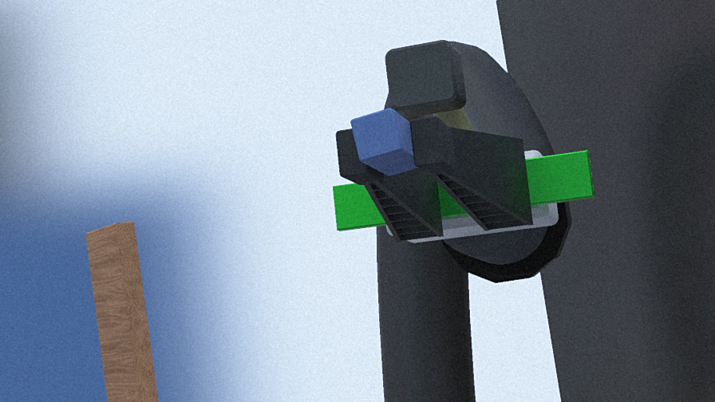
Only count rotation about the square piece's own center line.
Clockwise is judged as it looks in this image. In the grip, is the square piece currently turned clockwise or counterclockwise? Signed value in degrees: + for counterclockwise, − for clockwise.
+8

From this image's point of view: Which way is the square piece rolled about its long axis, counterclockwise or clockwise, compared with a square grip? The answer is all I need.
counterclockwise
